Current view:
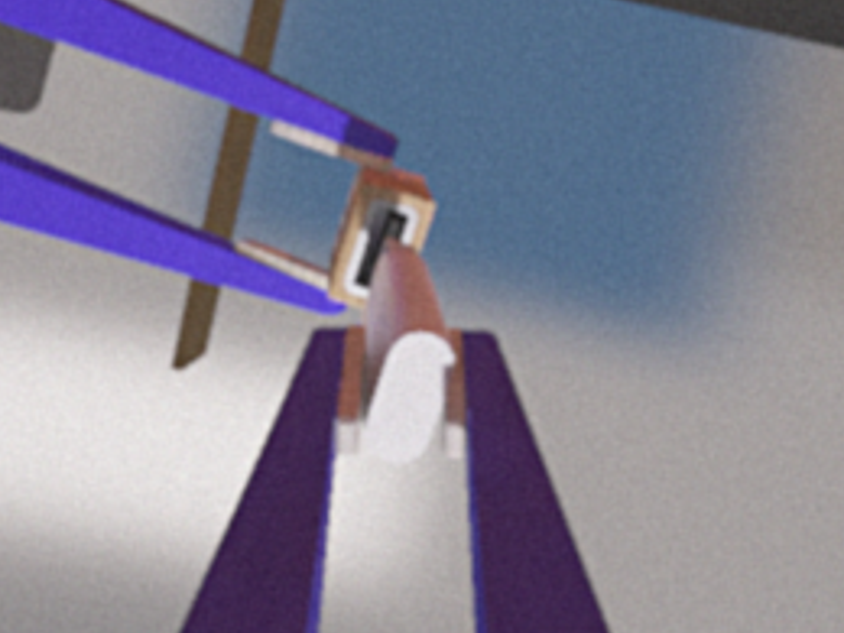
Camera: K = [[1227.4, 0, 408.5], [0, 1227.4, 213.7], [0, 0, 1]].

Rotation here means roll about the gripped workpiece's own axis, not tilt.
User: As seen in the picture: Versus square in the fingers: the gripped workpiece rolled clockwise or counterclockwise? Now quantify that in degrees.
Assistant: clockwise, 16.4°
